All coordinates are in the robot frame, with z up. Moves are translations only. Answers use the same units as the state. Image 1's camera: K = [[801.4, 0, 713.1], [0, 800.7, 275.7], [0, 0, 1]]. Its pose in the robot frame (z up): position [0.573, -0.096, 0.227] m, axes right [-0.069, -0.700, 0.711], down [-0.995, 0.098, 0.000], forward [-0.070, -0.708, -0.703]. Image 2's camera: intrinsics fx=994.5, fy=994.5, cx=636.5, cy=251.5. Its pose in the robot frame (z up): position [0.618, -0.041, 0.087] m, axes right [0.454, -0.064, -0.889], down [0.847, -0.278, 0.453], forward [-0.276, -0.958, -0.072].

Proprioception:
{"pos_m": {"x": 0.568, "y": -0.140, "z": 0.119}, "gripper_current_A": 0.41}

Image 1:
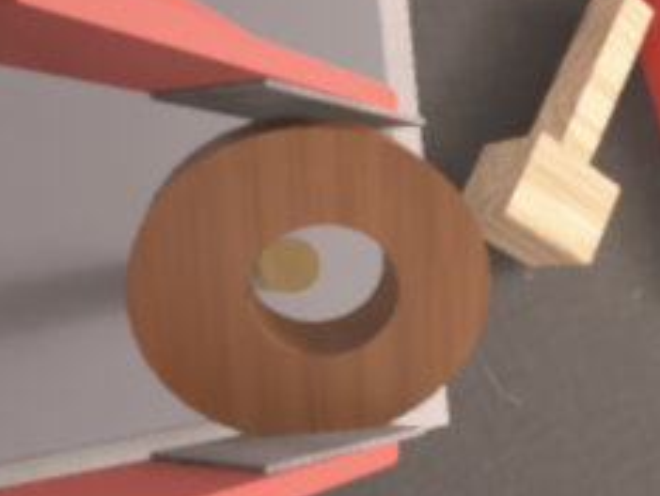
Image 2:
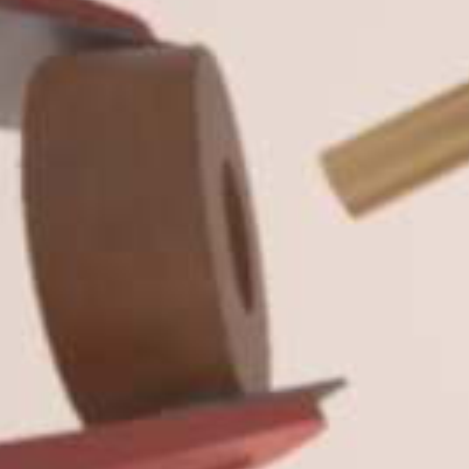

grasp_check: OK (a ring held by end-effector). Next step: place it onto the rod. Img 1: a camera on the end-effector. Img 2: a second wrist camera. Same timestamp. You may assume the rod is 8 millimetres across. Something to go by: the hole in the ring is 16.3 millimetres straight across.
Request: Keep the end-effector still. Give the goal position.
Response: {"x": 0.568, "y": -0.140, "z": 0.119}
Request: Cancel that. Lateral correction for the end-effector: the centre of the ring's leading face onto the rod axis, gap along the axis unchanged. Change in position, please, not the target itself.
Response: {"x": 0.000, "y": 0.000, "z": 0.000}
